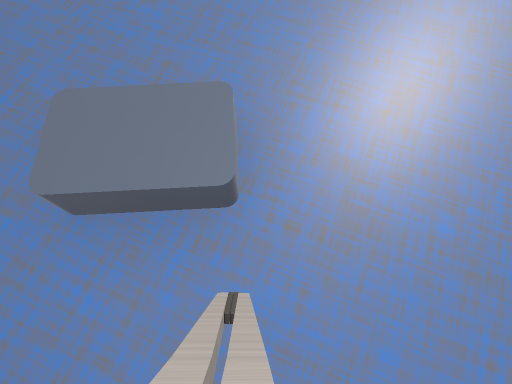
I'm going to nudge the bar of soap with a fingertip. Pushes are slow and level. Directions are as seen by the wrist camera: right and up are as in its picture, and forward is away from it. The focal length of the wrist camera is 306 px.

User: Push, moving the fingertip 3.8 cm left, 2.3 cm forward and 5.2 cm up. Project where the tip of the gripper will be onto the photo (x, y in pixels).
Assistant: (152, 162)

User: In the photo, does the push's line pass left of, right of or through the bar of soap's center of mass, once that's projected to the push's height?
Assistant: Through it

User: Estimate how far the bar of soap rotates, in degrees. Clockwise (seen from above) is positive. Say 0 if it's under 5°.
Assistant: 0
